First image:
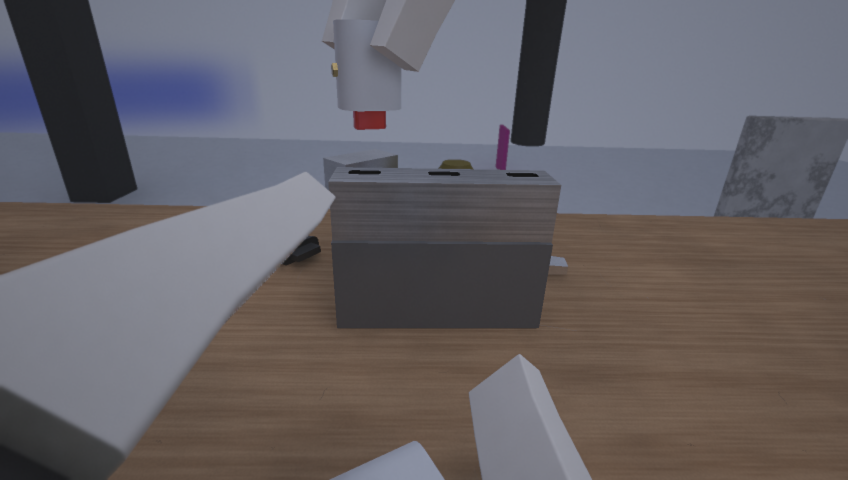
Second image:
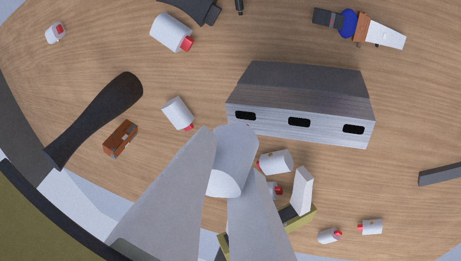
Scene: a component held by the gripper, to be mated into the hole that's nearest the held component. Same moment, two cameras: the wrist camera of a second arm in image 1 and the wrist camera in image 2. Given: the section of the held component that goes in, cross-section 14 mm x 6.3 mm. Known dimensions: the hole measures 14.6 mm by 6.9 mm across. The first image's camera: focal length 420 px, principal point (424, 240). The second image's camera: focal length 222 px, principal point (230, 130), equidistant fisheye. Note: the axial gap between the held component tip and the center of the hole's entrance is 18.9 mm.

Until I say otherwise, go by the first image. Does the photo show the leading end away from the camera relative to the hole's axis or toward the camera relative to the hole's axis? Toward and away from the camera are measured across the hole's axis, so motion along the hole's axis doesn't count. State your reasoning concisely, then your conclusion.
The first image: leading end at (370, 128), hole at (364, 172)
The second image: leading end at (240, 129), hole at (245, 115)
Let g be the gap along the axis, d the offset away from the first image's camera, and s the offset to the right in the first image
s ≈ 2.9 mm
In the first image it looks 19.2 mm out along the axis: 0.97 g + 0.26 d = 19.2
In the second image it looks 8.7 mm out along the axis: 0.65 g - 0.66 d - 0.38 s = 8.7
Solving: g = 18.8 mm, d = 3.7 mm
So: away
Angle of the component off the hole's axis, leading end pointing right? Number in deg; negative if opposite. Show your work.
Leading end at (370, 128)
30 mm back along its center line: (368, 54)
If it were straight, that would be at (368, 54)
The difference has a component of 0.0 px left
At about 2.43 px/mm, that's 0.0 / 2.43 = 0.0 mm
Its rear end leans asin(0.0 / 30) = 0° that way
So: 0
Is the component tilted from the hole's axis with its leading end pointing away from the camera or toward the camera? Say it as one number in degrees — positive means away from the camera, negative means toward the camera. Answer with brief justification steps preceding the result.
If it were straight, the component would be seen about 81° from end-on
It's seen about 81° from end-on
Its rear end leans 81 - 81 = 0°
So: 0
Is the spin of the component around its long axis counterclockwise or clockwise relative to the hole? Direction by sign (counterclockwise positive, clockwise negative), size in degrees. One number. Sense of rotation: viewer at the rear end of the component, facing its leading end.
19
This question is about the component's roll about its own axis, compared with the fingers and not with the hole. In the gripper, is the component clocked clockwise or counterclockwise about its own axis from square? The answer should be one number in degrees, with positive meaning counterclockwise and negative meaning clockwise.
-23
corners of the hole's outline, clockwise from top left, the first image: (349, 170), (381, 170), (380, 174), (347, 174)
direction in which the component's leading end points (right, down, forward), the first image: [-0.03, 0.91, 0.41]
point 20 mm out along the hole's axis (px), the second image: (236, 134)
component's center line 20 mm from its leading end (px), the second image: (228, 152)
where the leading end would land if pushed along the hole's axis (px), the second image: (248, 111)
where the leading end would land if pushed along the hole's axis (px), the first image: (371, 170)
